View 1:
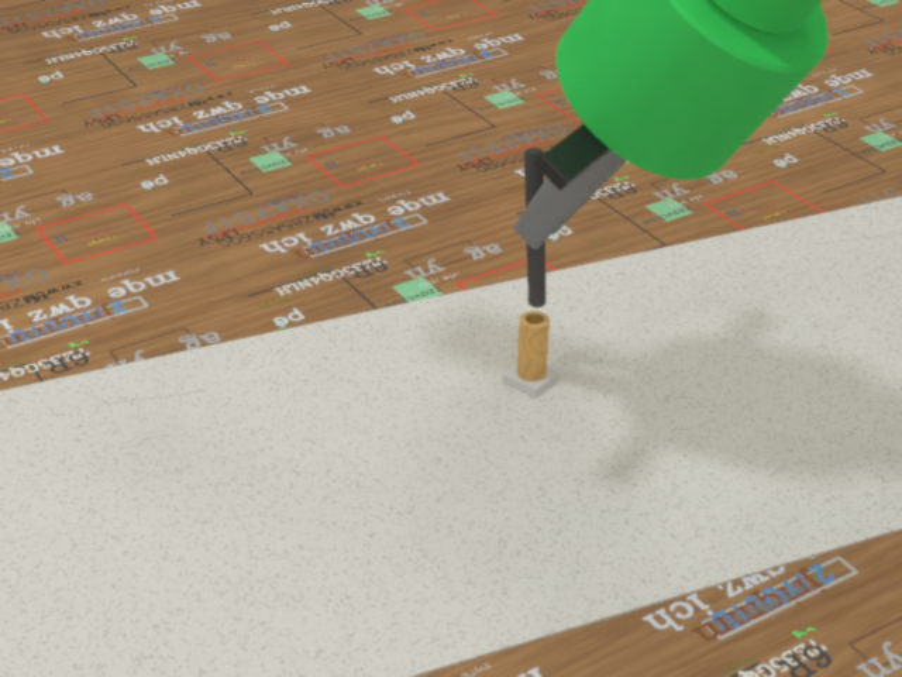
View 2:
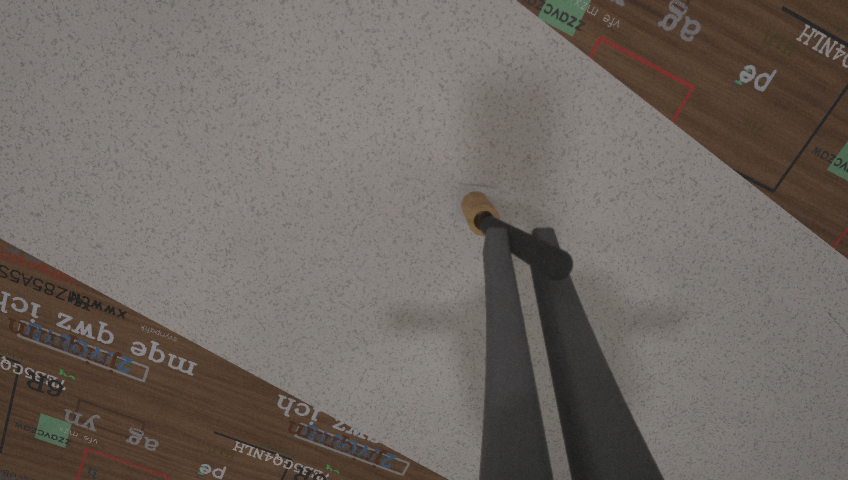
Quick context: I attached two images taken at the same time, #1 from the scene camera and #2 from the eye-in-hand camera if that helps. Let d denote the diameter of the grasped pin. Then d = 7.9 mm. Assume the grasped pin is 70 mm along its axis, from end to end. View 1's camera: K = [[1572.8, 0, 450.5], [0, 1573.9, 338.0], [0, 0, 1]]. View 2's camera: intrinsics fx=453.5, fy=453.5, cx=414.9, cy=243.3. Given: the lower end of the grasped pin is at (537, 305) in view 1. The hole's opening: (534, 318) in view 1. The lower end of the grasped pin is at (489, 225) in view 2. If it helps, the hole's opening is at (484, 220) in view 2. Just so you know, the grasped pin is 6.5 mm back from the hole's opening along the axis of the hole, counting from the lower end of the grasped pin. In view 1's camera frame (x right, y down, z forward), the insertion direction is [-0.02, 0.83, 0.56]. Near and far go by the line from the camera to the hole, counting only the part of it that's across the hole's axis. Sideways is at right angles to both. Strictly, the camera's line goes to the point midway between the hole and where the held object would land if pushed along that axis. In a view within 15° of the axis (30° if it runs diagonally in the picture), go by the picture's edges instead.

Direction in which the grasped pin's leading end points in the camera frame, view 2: [-0.08, -0.18, 0.98]
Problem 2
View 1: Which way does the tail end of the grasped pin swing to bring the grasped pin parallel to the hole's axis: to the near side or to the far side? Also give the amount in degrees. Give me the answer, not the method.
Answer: Near side, 8°
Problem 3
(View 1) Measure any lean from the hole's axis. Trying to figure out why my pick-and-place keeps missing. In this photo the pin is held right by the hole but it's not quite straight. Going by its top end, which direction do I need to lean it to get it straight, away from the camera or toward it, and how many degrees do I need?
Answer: Toward the camera, 8°
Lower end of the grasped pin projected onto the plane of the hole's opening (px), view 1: (536, 317)
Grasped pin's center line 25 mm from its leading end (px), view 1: (535, 251)
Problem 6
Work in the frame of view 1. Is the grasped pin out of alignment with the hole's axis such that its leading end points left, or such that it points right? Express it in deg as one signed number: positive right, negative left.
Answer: +4
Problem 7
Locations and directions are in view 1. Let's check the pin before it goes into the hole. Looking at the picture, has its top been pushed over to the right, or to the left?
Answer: Left
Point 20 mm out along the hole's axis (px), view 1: (536, 279)
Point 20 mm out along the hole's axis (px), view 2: (491, 234)
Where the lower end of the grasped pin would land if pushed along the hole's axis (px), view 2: (486, 221)
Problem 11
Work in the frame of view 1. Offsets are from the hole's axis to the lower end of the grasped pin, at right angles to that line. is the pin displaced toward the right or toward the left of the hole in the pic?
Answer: toward the right
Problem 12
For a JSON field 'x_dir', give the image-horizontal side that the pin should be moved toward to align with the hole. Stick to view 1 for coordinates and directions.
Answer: left
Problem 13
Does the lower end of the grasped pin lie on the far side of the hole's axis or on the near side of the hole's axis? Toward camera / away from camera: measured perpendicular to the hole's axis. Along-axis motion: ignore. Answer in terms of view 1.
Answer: Far side
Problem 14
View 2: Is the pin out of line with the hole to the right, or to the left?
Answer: right
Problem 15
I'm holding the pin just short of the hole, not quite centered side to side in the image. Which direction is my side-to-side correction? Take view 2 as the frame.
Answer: Leftward.
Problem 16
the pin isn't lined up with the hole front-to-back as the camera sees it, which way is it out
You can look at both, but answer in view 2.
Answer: back, away from the camera
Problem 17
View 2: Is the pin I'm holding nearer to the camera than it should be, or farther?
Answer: It's farther than it should be.
